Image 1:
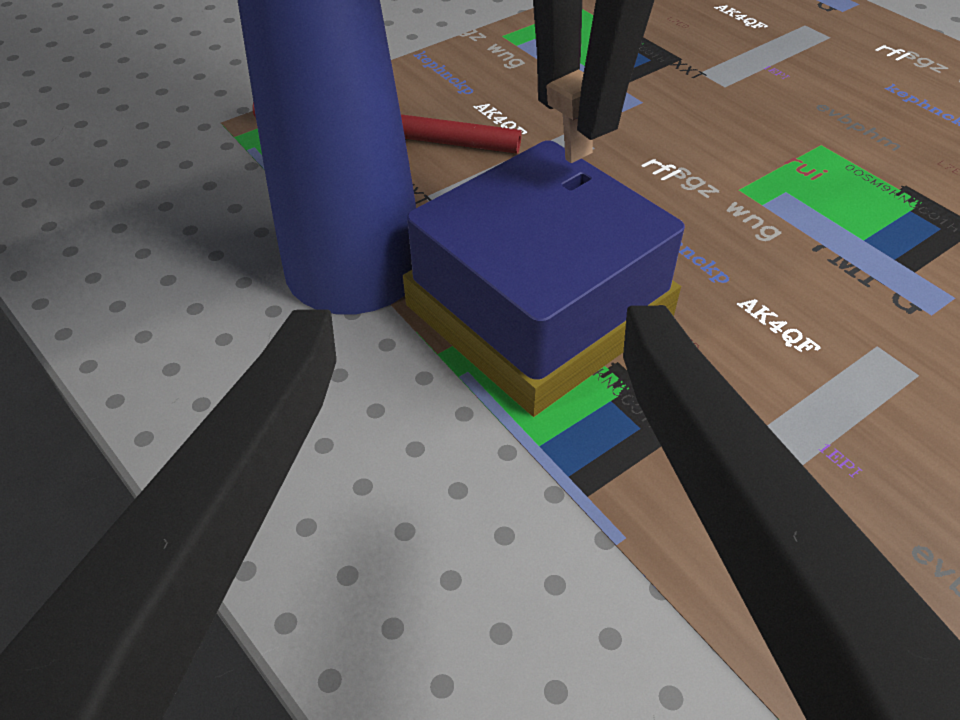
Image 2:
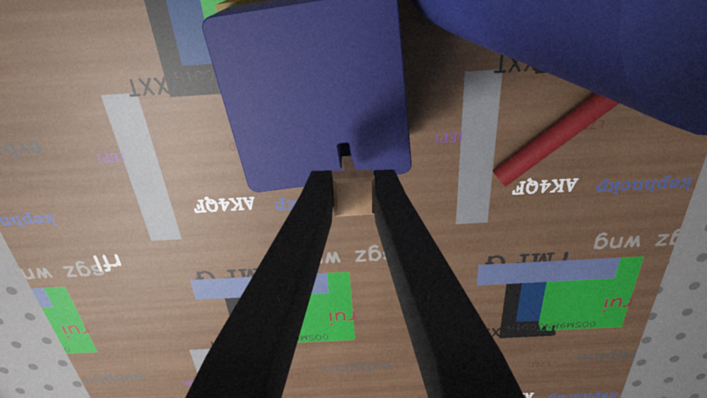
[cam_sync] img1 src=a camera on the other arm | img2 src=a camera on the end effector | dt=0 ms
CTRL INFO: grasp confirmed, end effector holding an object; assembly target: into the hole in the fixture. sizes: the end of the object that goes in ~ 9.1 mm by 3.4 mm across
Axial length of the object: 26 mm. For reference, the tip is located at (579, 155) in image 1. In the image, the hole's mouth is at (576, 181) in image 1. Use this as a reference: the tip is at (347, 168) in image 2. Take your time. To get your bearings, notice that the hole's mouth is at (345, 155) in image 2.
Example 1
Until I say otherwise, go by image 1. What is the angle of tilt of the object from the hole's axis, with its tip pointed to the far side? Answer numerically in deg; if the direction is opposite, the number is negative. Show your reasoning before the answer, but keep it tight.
If it were straight, the object would be seen about 55° from end-on
It's seen about 57° from end-on
Its rear end leans 57 - 55 = 2° to the far side, so its tip points to the near side
Answer: -2

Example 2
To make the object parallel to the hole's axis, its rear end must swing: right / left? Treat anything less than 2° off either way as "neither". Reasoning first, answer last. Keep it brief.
Tip at (579, 155)
20 mm back along its center line: (576, 99)
If it were straight, that would be at (584, 100)
The difference has a component of 8.2 px left
At about 3.26 px/mm, that's 8.2 / 3.26 = 2.5 mm
Its rear end leans asin(2.5 / 20) = 7° that way, so its tip points right
Answer: Right

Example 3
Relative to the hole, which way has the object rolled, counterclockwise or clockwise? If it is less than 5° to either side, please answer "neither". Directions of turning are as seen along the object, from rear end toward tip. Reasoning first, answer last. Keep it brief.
Across its tip, its midline runs from (567, 161) to (589, 150)
Matched to the hole, that would run from (569, 162) to (588, 149)
So it's rolled about 7° clockwise
Answer: Clockwise

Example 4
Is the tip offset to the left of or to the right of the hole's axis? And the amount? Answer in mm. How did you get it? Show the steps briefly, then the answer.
Tip at (579, 155), hole at (576, 181)
Gap along the axis ≈ 9.3 mm
Pushed straight in, it lands at (576, 179)
Its miss has a component of 0.0 px right
Scale that way ≈ 3.0 px/mm
Offset = 0.0 / 3.0 = 0.0 mm
Answer: 0.0 mm

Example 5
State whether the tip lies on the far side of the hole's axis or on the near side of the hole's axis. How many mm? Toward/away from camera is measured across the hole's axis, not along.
Far side, 1.0 mm
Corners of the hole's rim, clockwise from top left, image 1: (560, 184), (582, 172), (591, 178), (570, 190)
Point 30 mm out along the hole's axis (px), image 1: (584, 100)
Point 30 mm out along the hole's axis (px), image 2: (343, 194)
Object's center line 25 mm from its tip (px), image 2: (354, 197)
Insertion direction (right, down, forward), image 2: [0.00, -0.49, 0.87]
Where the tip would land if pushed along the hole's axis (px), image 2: (347, 157)
